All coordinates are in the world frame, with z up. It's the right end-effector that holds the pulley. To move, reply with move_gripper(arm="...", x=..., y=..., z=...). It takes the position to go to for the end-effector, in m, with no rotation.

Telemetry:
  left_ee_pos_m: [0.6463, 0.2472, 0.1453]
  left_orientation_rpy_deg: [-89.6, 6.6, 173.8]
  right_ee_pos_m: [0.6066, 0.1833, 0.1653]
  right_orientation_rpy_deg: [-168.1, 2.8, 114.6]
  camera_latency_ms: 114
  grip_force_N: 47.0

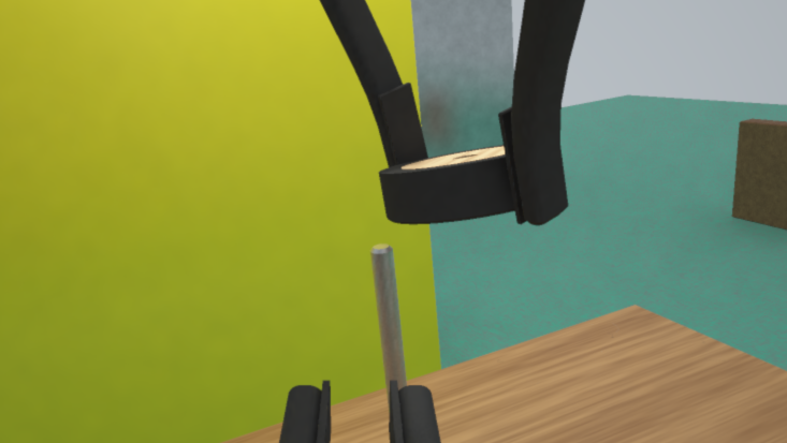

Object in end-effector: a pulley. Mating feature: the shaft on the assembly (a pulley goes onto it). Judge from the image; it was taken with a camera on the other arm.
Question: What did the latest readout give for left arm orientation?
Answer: [-89.6, 6.6, 173.8]

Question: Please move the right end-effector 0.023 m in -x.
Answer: move_gripper(arm="right", x=0.5836, y=0.1833, z=0.1653)
